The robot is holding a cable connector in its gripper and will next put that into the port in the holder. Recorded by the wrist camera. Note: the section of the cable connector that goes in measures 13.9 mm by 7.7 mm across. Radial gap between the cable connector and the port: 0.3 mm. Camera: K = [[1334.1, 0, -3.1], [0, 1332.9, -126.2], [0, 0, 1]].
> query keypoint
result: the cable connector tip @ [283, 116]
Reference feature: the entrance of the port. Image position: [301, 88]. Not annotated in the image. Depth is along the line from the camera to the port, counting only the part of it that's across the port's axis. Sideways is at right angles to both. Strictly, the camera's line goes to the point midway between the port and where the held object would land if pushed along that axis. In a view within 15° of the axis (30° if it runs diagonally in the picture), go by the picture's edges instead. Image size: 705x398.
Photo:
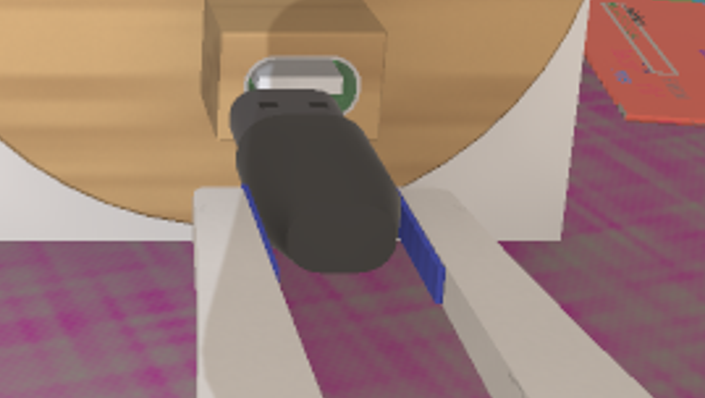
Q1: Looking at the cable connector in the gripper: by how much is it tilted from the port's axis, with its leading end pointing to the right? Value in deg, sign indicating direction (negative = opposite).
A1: 0.0
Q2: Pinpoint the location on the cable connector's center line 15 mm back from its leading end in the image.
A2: [310, 173]
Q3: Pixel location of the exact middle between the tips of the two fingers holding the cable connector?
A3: [317, 200]
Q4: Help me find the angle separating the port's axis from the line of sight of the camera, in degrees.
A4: 27.2
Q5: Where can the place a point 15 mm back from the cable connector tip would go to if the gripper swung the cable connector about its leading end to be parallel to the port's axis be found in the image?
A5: [310, 173]
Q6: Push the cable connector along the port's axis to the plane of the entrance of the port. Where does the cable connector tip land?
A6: [271, 91]
